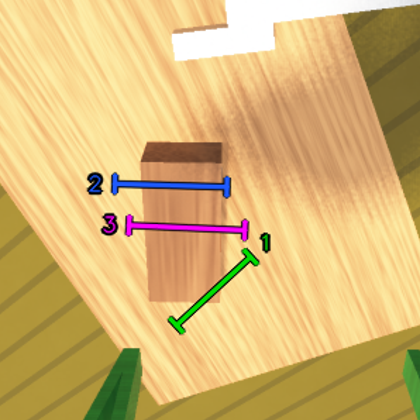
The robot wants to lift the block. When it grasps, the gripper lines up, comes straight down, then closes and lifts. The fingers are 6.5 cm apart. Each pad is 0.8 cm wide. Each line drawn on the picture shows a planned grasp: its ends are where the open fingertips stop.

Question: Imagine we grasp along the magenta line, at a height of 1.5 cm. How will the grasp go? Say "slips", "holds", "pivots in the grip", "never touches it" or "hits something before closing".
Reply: holds
